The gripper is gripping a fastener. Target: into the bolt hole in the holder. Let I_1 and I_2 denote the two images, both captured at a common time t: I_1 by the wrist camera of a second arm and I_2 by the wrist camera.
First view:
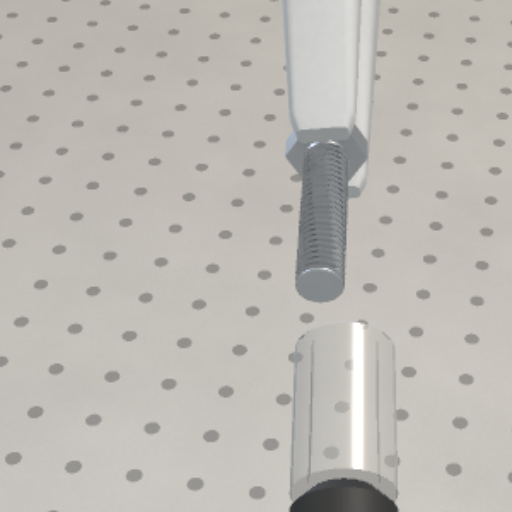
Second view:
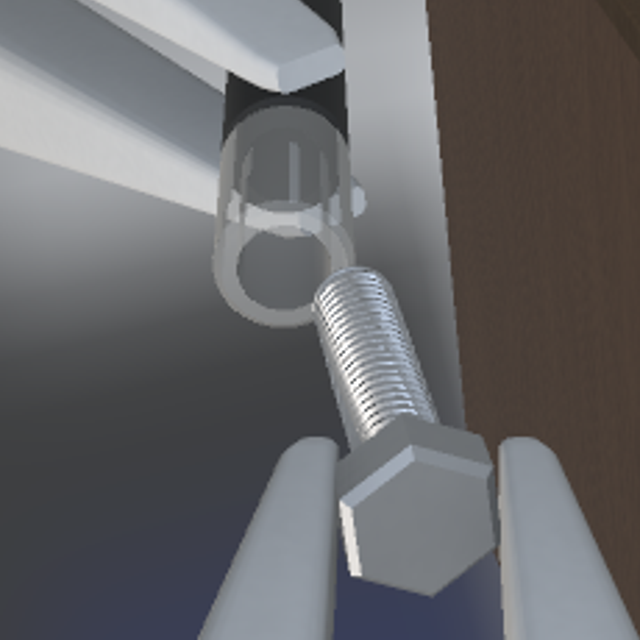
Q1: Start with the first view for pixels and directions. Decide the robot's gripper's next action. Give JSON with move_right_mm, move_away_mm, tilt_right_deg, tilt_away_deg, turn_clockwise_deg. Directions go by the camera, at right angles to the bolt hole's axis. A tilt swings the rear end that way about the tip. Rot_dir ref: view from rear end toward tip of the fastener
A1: {"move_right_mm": 2.0, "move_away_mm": -3.6, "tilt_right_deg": -1, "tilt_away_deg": -7, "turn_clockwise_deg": 0}
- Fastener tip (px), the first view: (319, 286)
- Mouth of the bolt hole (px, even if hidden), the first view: (345, 346)
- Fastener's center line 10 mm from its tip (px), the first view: (324, 199)
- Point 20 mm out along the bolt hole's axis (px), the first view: (346, 141)
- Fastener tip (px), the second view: (353, 301)
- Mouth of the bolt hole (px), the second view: (284, 268)
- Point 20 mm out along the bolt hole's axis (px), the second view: (282, 500)
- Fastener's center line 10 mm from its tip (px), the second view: (389, 417)
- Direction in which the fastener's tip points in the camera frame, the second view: [-0.18, -0.29, 0.94]
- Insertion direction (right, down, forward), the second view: [-0.05, -0.30, 0.95]
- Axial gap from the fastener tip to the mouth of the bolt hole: 7.8 mm
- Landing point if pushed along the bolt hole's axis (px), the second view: (349, 223)
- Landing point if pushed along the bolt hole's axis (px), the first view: (317, 372)
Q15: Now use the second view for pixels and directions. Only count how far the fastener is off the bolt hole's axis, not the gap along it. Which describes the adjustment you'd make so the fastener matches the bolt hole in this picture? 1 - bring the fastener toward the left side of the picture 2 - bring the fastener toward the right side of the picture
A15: 1
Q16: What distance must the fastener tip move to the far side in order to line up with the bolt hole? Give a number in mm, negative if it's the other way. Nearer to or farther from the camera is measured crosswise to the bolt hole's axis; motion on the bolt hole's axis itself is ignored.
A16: 2.4
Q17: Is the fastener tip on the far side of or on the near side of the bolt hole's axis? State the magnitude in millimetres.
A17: 2.4 mm to the near side
